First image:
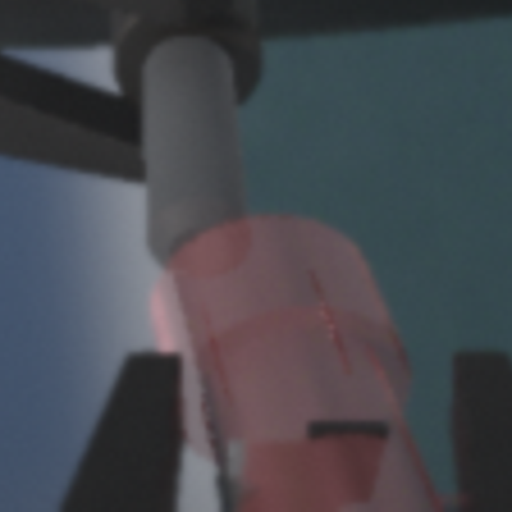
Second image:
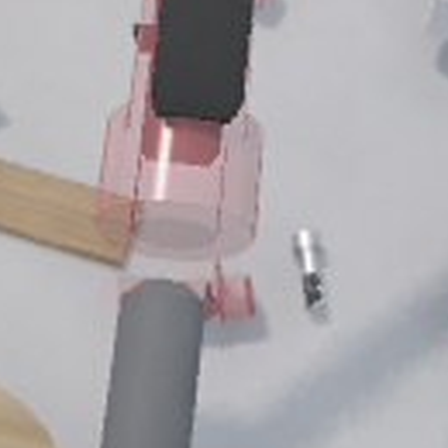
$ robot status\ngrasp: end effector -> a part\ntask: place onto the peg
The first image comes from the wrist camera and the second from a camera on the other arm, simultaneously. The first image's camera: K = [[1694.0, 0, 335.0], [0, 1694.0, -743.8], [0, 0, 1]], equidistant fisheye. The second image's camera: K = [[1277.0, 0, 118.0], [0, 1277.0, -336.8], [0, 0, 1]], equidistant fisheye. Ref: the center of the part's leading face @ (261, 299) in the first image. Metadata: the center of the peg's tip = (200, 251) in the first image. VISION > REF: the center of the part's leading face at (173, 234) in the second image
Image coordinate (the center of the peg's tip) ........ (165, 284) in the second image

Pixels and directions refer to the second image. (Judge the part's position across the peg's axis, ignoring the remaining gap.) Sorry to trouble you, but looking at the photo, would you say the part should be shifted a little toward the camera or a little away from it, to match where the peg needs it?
toward
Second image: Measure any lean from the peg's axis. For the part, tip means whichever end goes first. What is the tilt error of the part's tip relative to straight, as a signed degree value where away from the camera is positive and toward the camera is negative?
-7°
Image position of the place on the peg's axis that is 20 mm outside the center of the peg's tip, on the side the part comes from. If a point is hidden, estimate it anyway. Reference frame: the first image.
(210, 396)
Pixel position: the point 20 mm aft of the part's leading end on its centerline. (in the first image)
(313, 454)
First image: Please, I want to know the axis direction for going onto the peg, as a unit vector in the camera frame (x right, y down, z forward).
[-0.11, -0.03, 0.99]
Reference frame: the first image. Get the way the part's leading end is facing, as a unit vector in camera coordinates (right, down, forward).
[-0.22, -0.03, 0.97]
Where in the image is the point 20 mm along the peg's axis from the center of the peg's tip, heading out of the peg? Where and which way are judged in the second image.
(184, 109)
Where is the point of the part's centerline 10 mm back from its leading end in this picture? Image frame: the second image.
(182, 153)
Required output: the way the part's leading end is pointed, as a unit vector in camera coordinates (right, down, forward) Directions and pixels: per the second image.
[-0.12, 0.68, -0.72]
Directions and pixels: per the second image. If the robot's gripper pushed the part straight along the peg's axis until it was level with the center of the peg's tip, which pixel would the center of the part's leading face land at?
(166, 293)
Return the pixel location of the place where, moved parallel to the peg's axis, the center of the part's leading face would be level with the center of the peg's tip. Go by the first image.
(255, 254)
